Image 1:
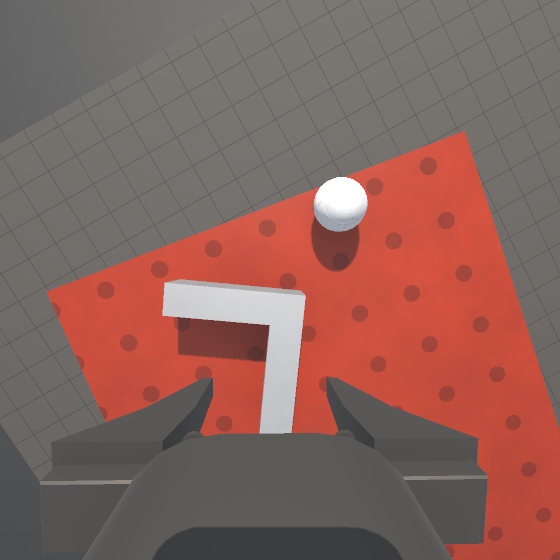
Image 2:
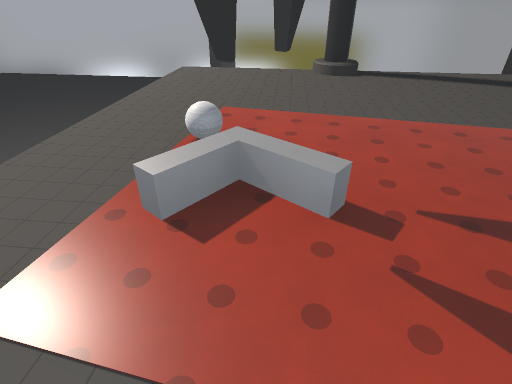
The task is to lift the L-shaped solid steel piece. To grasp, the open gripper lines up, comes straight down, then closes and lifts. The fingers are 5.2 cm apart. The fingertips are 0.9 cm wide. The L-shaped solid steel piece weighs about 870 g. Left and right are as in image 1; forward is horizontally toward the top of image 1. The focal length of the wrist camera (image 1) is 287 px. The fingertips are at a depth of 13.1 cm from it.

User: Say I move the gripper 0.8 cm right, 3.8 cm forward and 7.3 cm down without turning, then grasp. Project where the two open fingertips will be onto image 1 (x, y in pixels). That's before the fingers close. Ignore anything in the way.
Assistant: [245, 288] and [319, 288]

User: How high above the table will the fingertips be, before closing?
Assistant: 1.5 cm

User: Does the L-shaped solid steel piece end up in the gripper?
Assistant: No.

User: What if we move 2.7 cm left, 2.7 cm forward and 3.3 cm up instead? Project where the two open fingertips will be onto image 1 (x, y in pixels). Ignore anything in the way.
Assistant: [108, 353] and [265, 353]

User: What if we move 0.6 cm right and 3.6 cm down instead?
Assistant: [236, 359] and [325, 359]
